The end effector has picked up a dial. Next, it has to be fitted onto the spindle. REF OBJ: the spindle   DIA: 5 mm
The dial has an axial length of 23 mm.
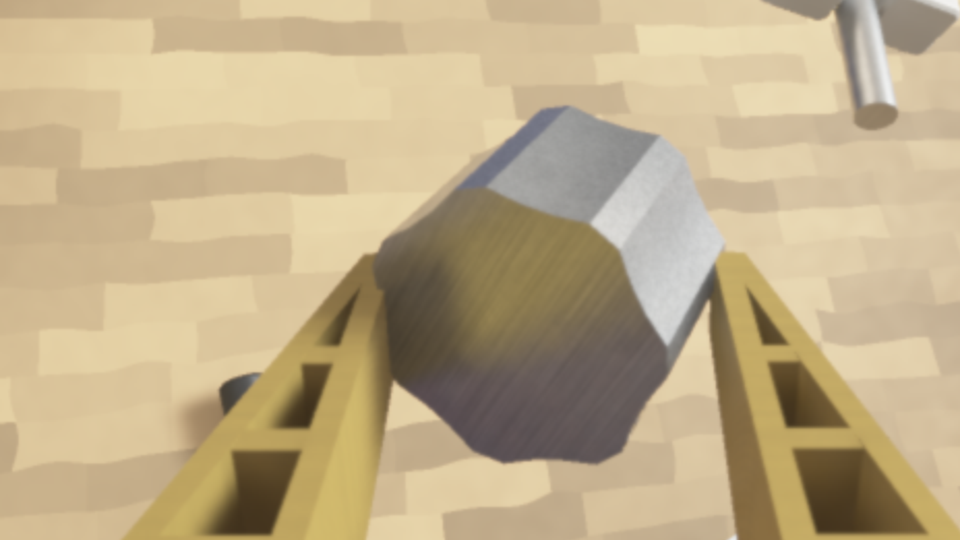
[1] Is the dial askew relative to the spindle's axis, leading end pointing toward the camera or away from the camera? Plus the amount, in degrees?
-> 31° away

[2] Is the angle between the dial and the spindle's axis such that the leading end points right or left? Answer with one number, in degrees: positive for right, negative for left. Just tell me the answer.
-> 16

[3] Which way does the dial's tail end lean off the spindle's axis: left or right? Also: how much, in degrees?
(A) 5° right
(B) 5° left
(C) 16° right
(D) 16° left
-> D

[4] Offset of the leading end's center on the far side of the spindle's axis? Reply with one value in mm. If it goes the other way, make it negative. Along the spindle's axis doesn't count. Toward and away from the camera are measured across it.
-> 5.4

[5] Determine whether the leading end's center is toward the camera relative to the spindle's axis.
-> no

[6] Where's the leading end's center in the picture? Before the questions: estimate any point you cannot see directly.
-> (590, 235)

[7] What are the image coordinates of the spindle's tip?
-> (875, 116)

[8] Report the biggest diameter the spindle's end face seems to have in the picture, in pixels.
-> 46

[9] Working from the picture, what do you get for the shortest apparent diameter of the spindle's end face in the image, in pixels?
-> 27

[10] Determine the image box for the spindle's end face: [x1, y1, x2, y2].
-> [853, 101, 898, 130]

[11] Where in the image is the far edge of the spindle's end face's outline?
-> (874, 130)

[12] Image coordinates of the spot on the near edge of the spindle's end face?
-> (876, 102)

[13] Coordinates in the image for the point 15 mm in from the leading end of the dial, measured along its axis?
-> (542, 297)

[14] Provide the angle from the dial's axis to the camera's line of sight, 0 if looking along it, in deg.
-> 33

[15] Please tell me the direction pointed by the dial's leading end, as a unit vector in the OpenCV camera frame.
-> [0.35, -0.39, 0.85]

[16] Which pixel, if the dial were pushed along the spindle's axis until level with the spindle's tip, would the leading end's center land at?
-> (589, 173)

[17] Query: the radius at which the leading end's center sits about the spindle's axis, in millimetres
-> 33.9
